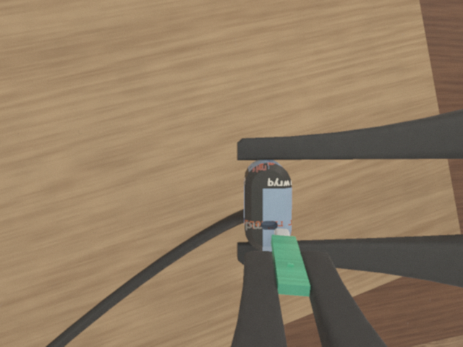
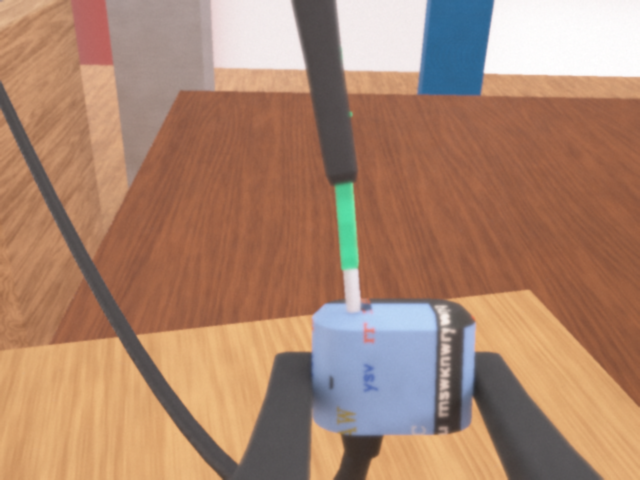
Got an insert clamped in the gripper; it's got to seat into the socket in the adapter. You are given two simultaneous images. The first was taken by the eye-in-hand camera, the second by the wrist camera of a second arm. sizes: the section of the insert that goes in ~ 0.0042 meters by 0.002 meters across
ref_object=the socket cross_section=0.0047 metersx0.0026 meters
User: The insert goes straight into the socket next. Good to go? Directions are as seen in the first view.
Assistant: No. Swing the insert's rear end 5 deg toward the top of the picture, pivoting on its leading end. Turn it 4 deg counterclockwise, as seen from its rear end. Move the insert 3.4 mm left and 1.7 mm toward the top of the picture. Then guide it straight in.

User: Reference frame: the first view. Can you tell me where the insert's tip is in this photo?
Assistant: [281, 231]

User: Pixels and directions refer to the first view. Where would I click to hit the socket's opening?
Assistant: [269, 225]

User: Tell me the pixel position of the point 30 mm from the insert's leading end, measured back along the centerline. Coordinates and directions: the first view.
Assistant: [290, 272]

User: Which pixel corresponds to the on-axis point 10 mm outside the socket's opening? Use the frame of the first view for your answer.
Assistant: [271, 233]

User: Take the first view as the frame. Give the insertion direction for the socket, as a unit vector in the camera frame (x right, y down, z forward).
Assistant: [0.01, -0.10, 0.99]

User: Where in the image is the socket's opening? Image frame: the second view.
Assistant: [363, 306]

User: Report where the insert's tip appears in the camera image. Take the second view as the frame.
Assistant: [353, 309]

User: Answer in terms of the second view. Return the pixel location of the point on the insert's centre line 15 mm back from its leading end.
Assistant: [346, 211]

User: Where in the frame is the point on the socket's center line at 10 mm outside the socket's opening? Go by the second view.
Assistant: [364, 244]

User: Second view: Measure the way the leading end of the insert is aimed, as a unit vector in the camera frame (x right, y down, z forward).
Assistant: [0.08, 0.99, 0.14]

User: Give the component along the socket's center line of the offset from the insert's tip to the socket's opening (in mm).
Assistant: 0.6 mm

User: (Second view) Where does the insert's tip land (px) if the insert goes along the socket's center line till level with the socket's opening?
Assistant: [353, 312]

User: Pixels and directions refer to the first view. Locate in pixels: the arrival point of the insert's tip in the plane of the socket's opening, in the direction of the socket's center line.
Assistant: [281, 231]

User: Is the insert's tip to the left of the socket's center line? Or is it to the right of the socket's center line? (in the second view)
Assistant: left
